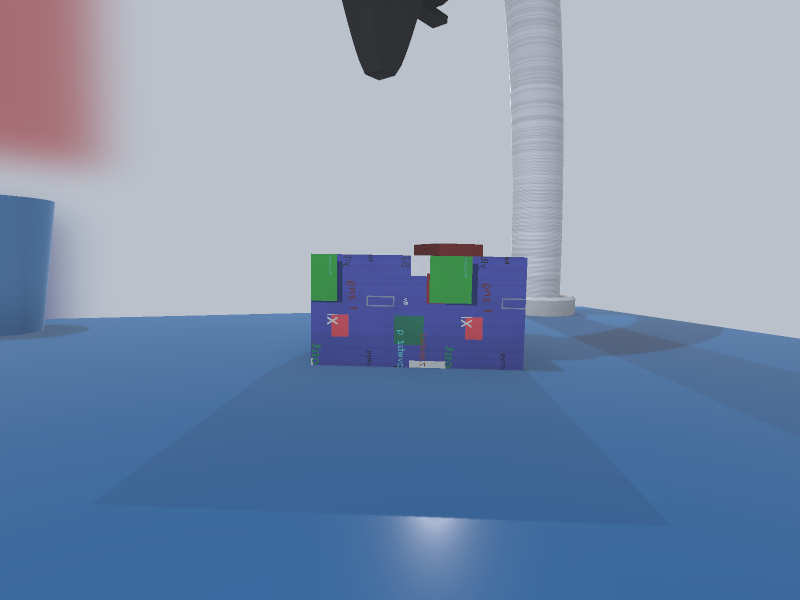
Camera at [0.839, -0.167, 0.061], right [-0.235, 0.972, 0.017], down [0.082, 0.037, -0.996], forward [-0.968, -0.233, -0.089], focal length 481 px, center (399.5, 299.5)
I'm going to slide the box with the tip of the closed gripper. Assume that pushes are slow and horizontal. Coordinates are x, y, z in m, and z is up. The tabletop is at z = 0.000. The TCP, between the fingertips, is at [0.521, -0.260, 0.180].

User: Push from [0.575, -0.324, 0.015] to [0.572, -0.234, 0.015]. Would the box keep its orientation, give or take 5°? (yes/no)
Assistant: no
